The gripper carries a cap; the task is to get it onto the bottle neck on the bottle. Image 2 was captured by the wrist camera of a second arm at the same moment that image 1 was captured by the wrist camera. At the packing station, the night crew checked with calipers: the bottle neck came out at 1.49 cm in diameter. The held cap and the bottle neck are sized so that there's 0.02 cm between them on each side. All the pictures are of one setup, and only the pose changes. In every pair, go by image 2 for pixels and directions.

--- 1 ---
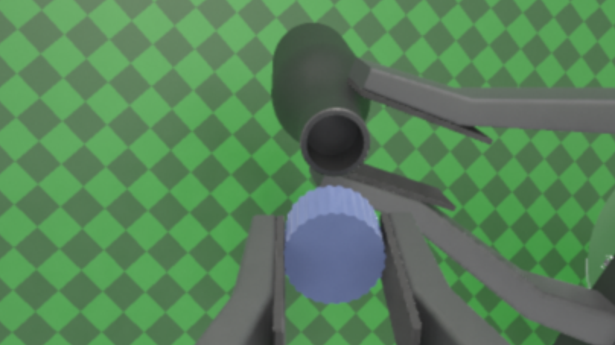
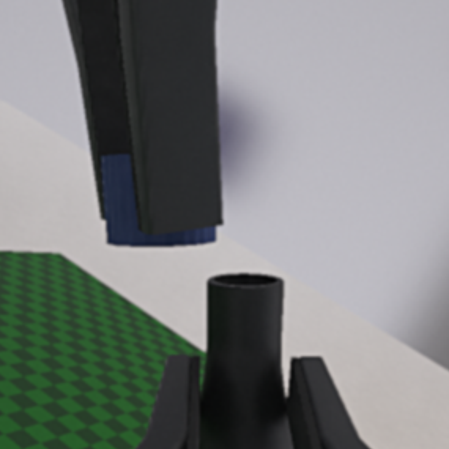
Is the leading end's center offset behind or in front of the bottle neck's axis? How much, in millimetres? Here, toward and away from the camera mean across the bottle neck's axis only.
5.1 mm in front
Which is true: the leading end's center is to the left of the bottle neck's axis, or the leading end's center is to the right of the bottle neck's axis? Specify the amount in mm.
15.6 mm left
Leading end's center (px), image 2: [161, 241]

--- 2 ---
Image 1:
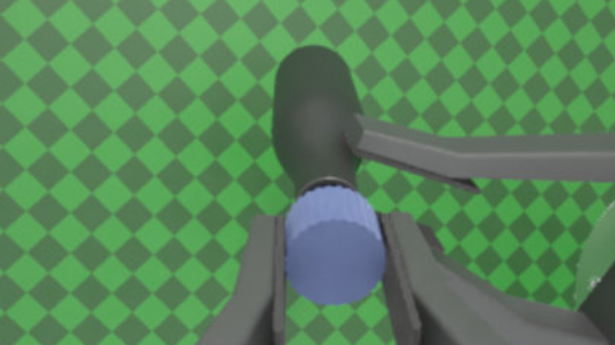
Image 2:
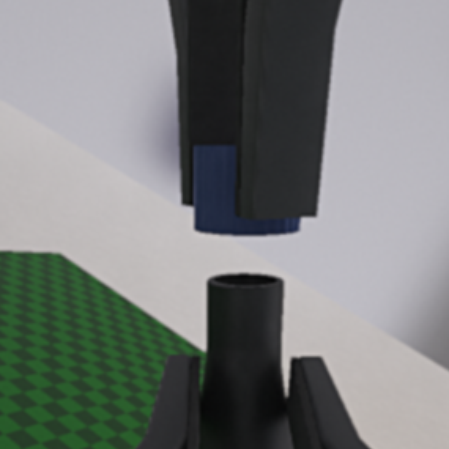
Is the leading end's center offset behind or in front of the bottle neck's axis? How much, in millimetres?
0.0 mm
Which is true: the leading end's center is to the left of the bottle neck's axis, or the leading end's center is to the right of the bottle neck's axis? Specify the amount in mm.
0.0 mm
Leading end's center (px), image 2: [246, 229]

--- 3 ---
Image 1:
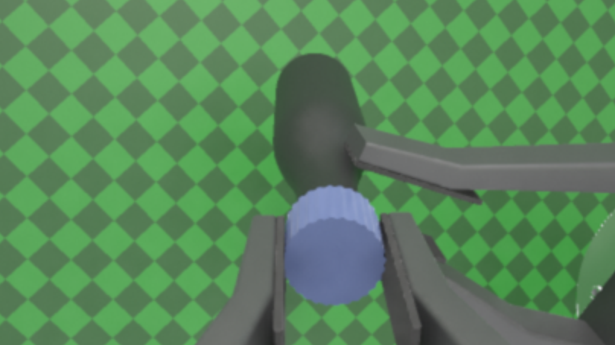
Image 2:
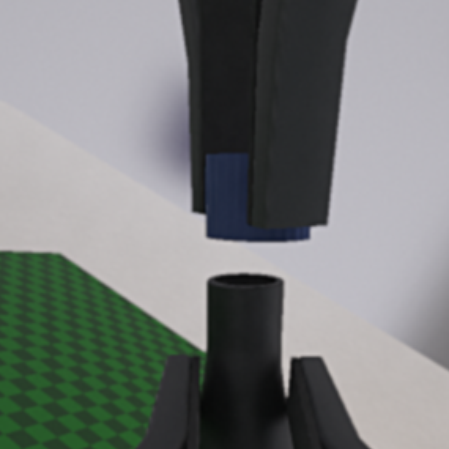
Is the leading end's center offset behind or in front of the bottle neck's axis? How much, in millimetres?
1.2 mm behind
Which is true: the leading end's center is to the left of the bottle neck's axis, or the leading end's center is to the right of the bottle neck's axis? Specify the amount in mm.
2.0 mm right
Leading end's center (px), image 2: [257, 237]

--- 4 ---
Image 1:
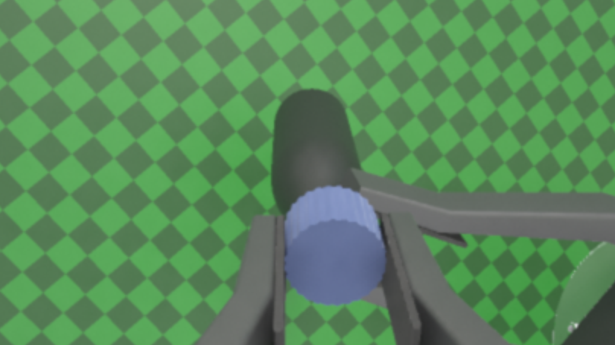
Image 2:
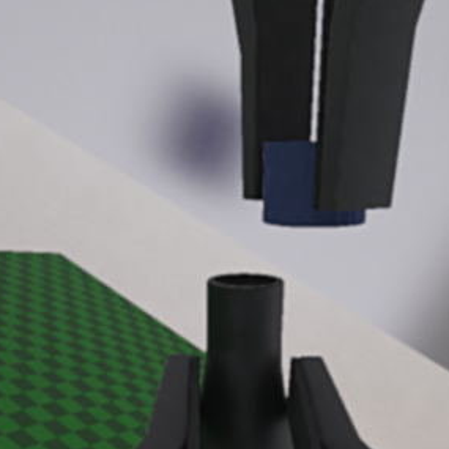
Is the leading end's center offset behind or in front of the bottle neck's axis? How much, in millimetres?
6.9 mm behind
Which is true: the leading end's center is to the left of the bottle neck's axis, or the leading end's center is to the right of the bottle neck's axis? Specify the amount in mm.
12.5 mm right
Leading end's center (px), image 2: [313, 221]

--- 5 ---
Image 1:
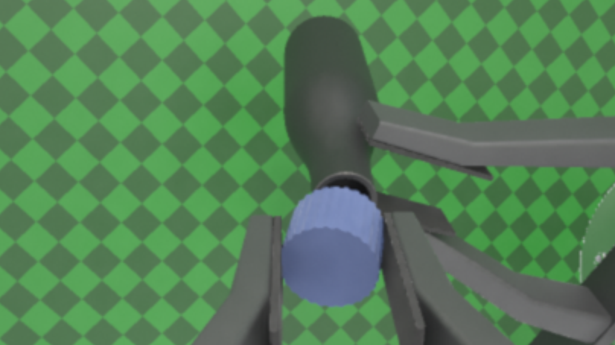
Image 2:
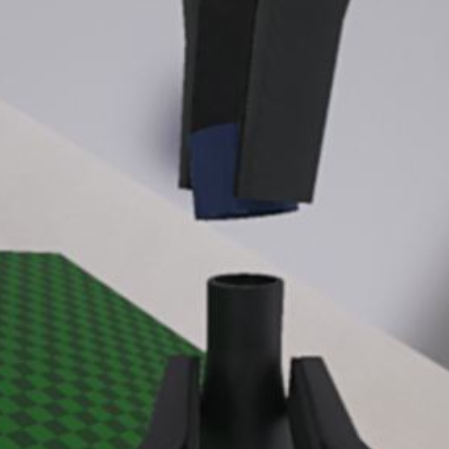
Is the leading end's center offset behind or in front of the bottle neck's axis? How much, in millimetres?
2.5 mm behind
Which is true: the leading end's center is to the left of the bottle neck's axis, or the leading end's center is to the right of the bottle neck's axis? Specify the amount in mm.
0.1 mm left
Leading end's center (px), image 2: [246, 215]
